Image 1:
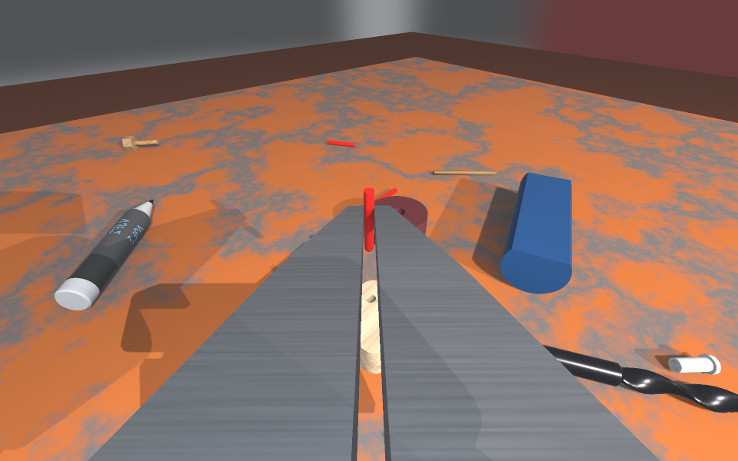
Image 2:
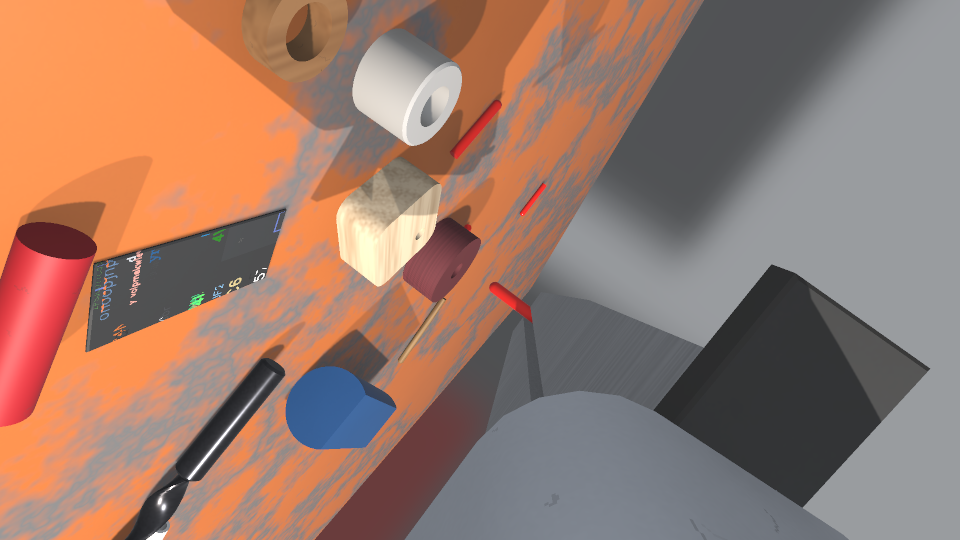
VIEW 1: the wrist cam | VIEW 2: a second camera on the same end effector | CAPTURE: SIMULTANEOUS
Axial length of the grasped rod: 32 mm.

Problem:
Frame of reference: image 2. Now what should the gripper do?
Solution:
It's lined up and straight, so slide it straight in.
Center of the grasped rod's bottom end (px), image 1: (369, 250)
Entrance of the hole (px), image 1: (370, 298)
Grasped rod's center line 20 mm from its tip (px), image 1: (369, 215)
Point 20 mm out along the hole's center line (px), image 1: (370, 271)
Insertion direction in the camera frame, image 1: [0.01, 0.78, 0.62]
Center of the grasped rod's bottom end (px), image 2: (490, 284)
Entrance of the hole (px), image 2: (420, 233)
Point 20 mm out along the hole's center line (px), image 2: (461, 264)
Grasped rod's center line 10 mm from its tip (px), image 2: (511, 300)
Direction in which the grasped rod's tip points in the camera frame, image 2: [-0.79, -0.59, 0.19]
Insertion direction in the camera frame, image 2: [-0.79, -0.58, 0.18]
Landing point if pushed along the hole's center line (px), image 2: (421, 232)
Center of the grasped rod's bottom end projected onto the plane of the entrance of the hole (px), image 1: (369, 298)
